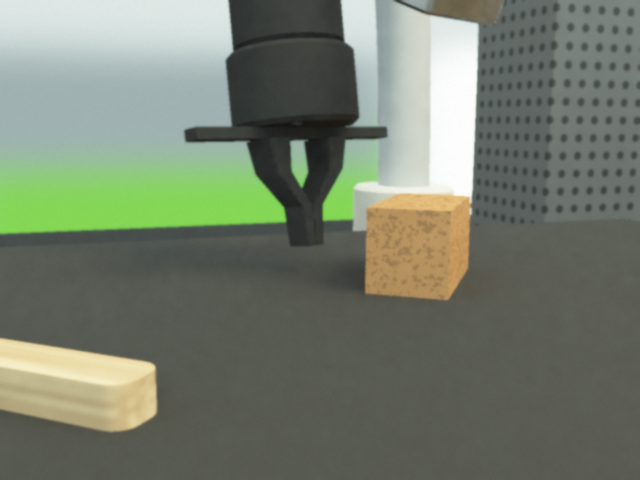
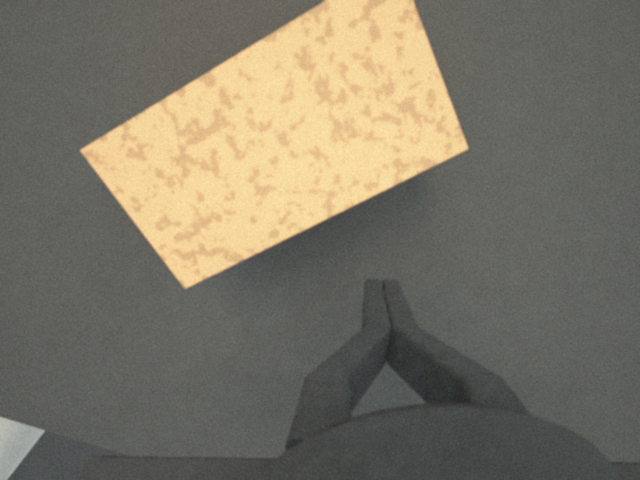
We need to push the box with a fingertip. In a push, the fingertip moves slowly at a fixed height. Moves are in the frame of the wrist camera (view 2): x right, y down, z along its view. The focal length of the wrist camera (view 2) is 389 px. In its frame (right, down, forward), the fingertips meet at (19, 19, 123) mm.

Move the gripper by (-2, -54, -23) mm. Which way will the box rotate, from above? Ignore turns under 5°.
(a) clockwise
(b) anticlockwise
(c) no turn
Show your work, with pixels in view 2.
The push goes from (379, 298) to (383, 100).
In view 2, it goes mostly up.
The center of mass is at (282, 135).
The push's line passes right of the center of mass.
Pushing up, right of the center of mass, turns it counterclockwise.
Answer: b
